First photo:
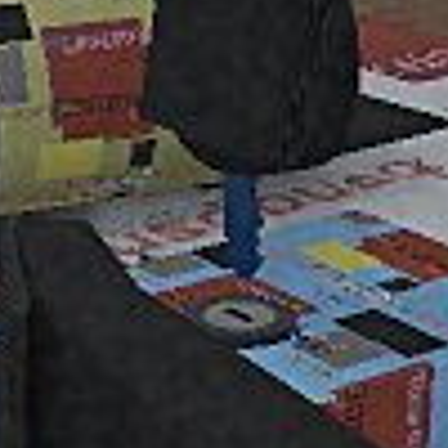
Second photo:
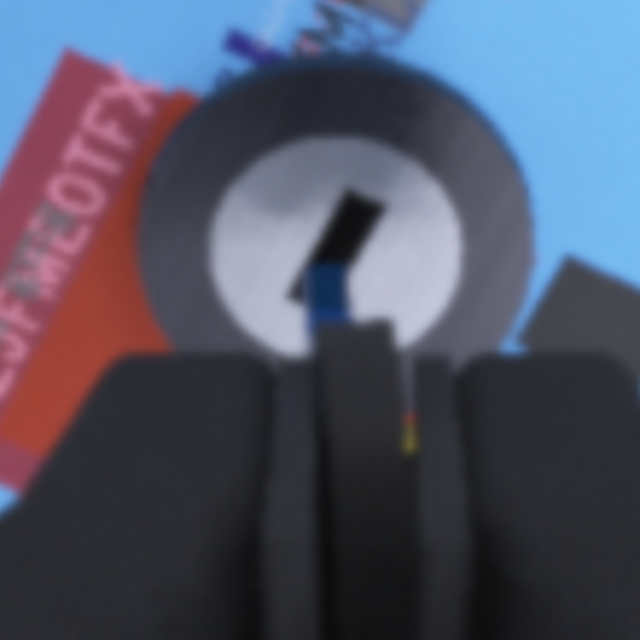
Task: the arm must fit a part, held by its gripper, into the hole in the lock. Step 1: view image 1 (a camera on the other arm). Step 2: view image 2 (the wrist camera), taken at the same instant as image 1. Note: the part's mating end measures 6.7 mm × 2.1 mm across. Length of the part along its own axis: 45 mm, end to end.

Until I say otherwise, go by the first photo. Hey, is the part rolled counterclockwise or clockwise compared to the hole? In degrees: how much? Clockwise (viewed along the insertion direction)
counterclockwise, 27°
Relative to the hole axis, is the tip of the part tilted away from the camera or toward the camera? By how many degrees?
away, 2°
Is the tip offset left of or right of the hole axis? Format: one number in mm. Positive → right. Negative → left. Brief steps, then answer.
Tip at (247, 276), hole at (239, 315)
Gap along the axis ≈ 7.3 mm
Pushed straight in, it lands at (246, 315)
Its miss has a component of 7.2 px right
Scale that way ≈ 5.72 px/mm
Offset = 7.2 / 5.72 = 1.3 mm
Answer: 1.3
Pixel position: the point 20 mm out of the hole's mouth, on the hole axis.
(240, 206)
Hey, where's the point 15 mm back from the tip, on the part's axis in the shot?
(243, 194)
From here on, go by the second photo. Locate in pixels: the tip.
(324, 292)
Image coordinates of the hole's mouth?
(336, 252)
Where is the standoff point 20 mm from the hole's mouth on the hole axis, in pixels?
(333, 431)
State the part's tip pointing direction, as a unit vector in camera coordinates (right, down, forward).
[-0.06, -0.54, 0.84]
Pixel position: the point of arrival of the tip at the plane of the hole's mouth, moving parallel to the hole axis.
(325, 231)
